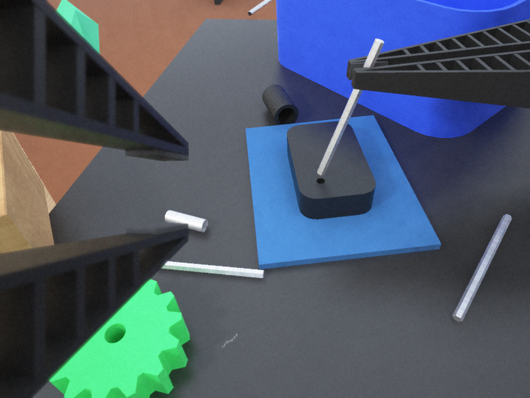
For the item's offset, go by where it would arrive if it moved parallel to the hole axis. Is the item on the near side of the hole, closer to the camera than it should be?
No
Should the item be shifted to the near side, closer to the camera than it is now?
Yes
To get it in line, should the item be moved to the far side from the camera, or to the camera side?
To the camera side, 1.9 mm.
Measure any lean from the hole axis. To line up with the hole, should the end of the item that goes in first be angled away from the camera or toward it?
away
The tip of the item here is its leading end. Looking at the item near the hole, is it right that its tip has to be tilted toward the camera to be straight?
No
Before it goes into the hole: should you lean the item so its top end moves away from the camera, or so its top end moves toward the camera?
toward
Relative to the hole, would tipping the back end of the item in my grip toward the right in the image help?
No
